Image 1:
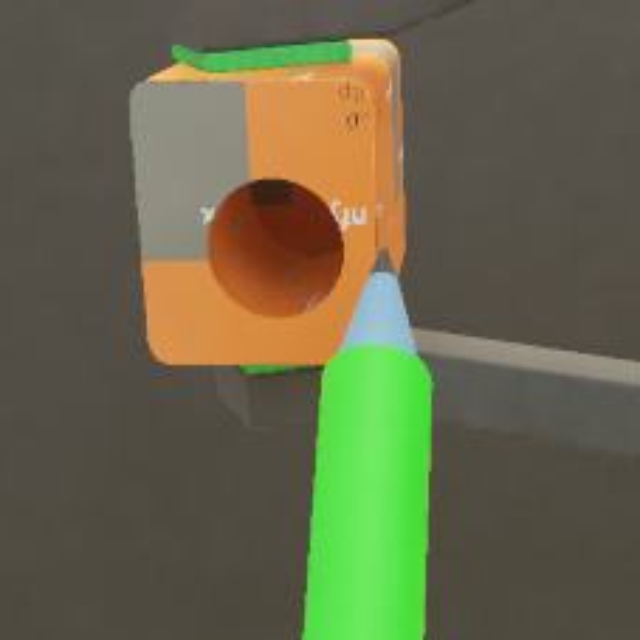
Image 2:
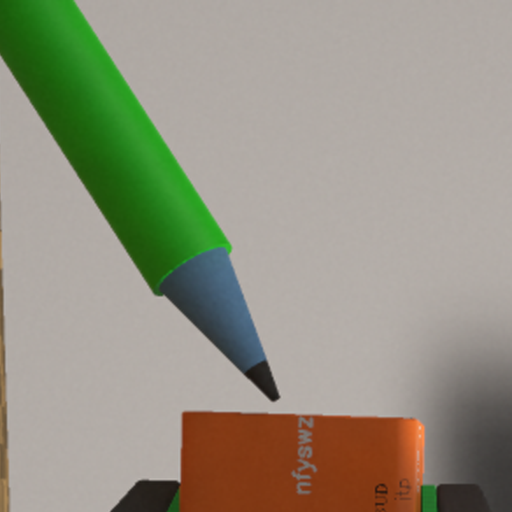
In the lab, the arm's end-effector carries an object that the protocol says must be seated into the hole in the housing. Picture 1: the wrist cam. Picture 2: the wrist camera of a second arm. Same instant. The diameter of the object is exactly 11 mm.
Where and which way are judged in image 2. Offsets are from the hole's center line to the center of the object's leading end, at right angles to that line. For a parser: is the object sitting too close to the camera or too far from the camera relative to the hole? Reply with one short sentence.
It is too close to the camera.

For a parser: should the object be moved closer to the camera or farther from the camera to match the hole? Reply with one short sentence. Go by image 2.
It should be moved farther from the camera.

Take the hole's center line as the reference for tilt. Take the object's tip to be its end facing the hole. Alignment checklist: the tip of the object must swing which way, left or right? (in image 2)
left

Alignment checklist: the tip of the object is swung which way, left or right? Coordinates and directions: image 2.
right

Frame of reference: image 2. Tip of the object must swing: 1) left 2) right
1

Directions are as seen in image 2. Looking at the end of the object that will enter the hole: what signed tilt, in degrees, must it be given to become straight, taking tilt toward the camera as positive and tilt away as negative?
-7.2°

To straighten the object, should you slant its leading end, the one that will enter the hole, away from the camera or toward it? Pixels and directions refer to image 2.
away

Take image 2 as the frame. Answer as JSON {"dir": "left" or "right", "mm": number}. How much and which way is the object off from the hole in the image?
{"dir": "left", "mm": 2}

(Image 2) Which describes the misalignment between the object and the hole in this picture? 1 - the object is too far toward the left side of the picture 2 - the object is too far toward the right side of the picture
1
